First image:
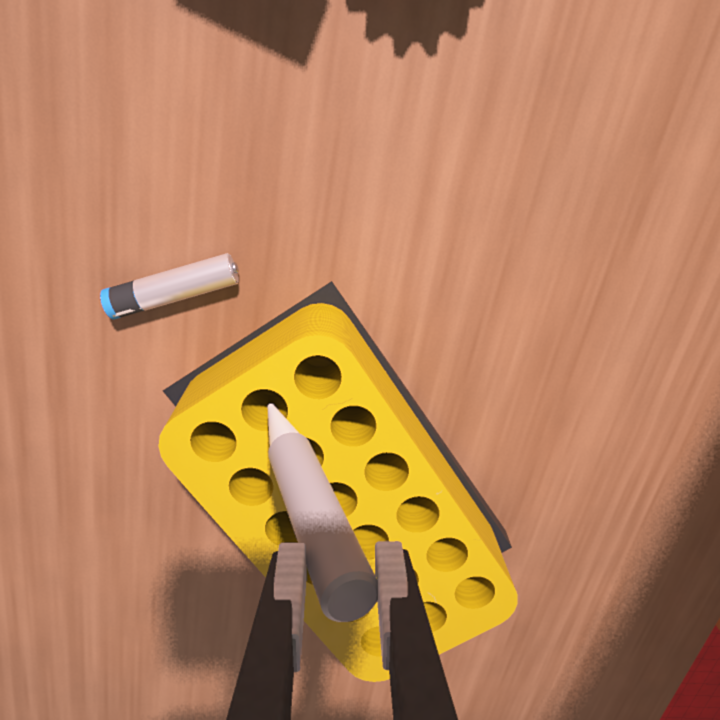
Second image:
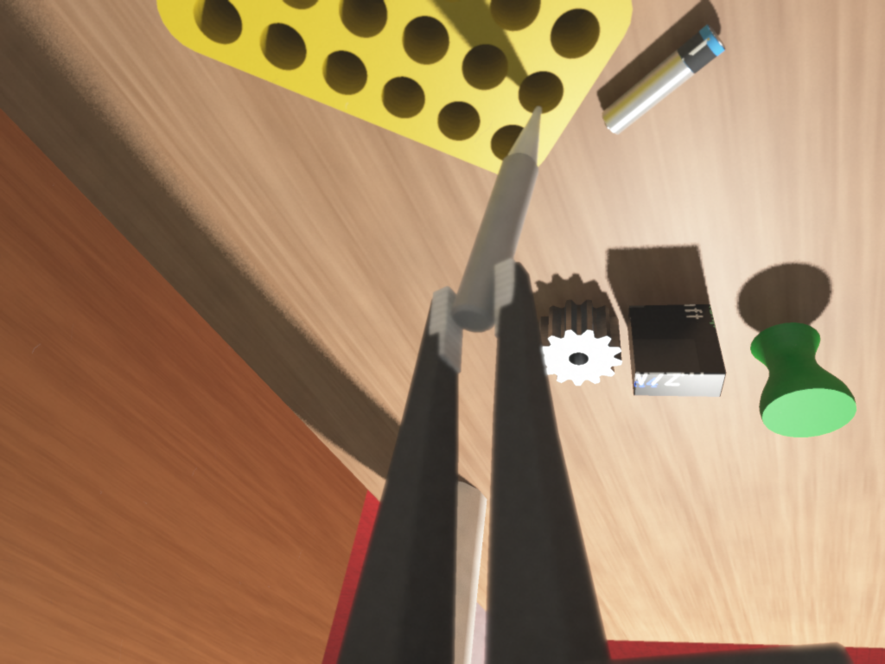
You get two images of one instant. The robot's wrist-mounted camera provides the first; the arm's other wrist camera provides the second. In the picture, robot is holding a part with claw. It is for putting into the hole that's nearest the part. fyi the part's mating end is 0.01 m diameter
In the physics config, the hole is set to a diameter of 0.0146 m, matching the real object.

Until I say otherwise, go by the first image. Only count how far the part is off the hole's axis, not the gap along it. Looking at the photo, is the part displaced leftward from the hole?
No
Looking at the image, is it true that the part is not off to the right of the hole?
No
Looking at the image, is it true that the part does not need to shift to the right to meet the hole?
Yes
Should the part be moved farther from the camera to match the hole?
Yes
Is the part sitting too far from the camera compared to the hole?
No
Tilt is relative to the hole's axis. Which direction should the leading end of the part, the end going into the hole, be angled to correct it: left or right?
right
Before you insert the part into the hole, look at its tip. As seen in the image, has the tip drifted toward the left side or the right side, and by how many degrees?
The left side, 15 degrees
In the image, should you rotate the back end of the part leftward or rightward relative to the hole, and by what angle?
Leftward, 15°
